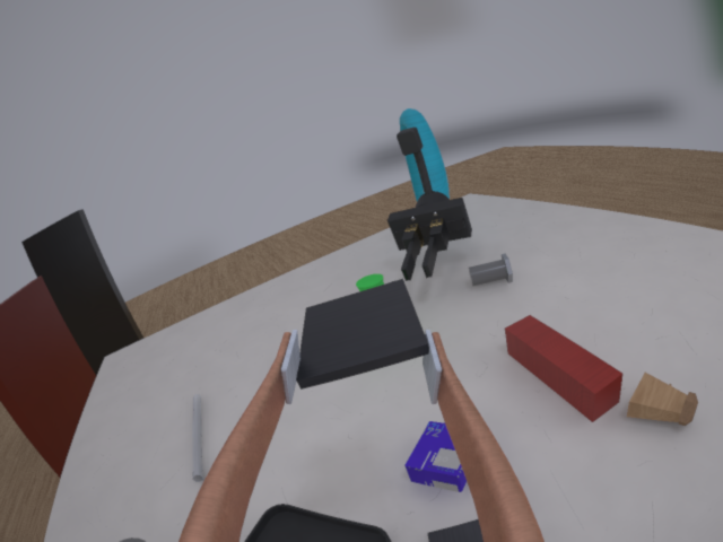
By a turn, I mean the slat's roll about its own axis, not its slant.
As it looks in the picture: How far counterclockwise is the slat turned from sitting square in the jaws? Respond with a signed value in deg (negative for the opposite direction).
17
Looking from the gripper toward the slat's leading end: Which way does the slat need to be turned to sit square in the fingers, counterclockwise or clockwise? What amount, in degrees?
17° clockwise
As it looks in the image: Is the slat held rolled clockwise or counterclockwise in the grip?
counterclockwise
